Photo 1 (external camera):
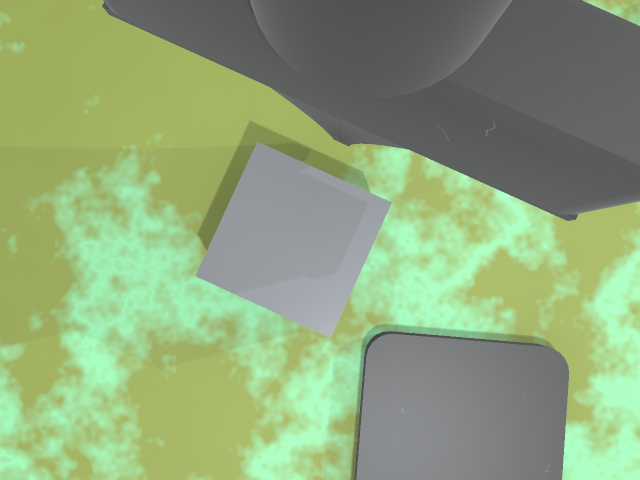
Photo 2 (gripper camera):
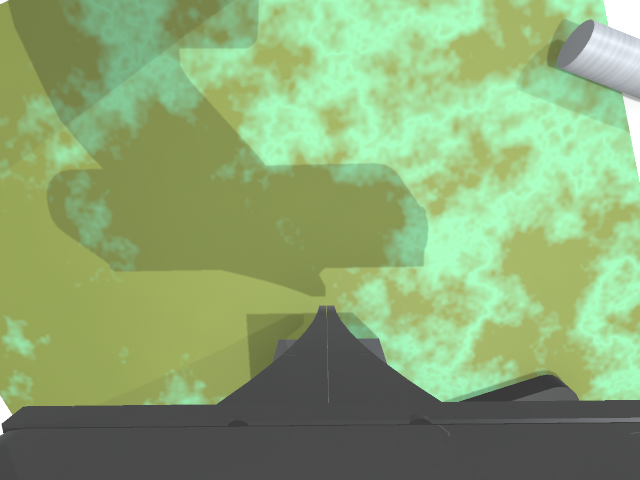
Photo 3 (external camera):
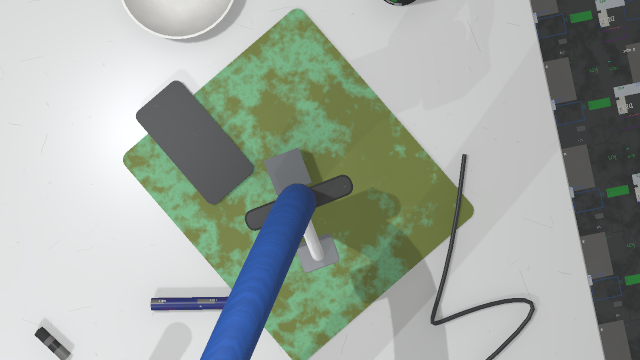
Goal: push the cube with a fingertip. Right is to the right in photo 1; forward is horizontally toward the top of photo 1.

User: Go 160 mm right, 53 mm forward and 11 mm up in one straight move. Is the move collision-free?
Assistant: Yes
